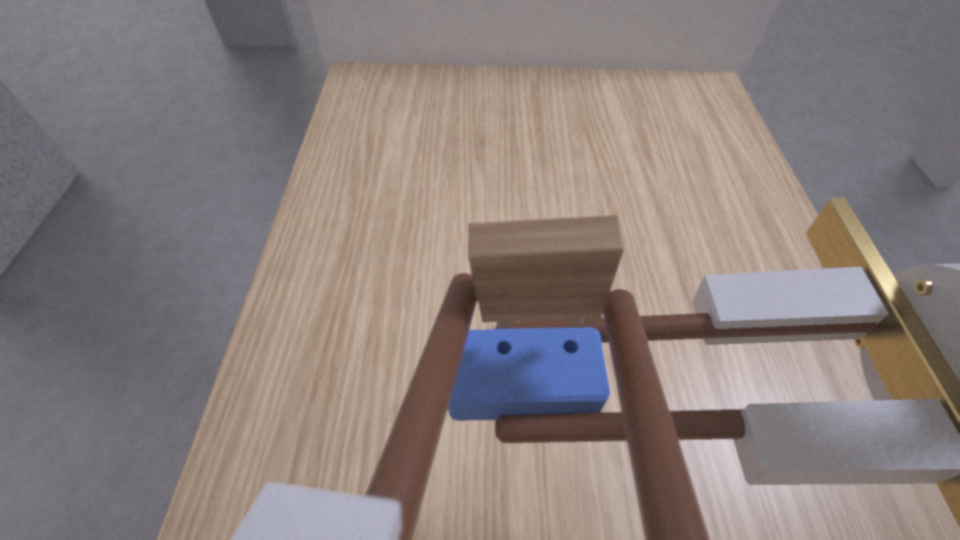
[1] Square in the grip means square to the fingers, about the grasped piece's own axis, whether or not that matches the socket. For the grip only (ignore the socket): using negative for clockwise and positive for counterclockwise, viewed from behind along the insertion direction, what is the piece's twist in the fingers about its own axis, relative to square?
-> 8°

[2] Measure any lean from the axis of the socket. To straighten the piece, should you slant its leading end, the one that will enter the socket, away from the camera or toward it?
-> toward

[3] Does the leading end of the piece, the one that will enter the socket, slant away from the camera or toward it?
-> away

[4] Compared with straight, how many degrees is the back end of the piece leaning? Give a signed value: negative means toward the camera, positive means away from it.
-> -8°

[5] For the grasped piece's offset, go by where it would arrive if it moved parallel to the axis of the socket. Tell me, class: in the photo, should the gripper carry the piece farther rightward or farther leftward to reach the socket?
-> It should carry it farther rightward.

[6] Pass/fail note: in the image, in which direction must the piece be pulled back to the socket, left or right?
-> Right

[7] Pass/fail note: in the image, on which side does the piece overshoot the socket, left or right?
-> Left

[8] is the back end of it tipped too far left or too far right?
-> left

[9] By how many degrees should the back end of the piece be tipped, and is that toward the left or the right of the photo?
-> 2°, toward the right.

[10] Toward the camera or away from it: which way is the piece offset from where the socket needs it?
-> Away

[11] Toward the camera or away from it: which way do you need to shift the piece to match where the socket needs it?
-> Toward
